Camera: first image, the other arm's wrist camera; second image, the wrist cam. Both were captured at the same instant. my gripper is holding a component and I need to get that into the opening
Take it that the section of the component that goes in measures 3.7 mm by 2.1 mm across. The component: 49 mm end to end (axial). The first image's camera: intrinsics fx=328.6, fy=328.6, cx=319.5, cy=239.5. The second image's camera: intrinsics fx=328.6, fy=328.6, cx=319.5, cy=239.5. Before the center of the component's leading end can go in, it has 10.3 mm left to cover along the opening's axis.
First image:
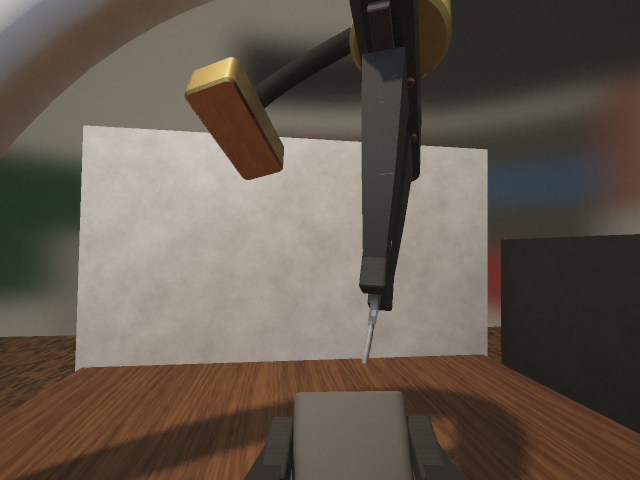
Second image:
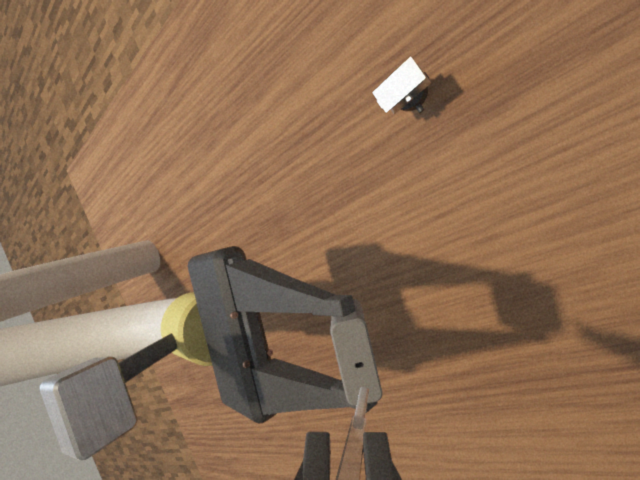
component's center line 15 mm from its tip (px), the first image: (371, 322)
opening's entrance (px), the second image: (359, 365)
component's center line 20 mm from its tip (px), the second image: (356, 433)
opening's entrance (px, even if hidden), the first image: (351, 394)
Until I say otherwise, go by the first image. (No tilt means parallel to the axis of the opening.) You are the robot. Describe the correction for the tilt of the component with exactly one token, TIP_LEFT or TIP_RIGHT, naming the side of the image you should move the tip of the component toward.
TIP_RIGHT
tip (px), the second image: (364, 389)
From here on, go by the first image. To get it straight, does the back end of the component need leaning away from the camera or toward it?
Away from the camera
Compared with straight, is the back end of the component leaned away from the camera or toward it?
Toward the camera
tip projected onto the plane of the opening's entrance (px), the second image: (362, 377)
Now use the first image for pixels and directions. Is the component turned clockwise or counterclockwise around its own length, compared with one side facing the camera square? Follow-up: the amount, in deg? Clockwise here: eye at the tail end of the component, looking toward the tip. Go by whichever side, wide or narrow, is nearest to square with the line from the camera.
Can't tell exactly from this view: probably between 39° clockwise and 8° counterclockwise. A closer look or another angle would help.
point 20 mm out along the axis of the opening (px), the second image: (362, 388)
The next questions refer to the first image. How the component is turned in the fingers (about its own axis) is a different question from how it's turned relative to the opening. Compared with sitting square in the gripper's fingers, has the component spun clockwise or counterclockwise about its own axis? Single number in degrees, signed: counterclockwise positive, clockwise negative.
2
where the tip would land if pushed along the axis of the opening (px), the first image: (366, 393)
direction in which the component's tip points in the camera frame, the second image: [0.26, -0.33, 0.91]
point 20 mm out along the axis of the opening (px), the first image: (348, 336)
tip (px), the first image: (364, 363)
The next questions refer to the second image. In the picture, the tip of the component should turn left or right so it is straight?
left
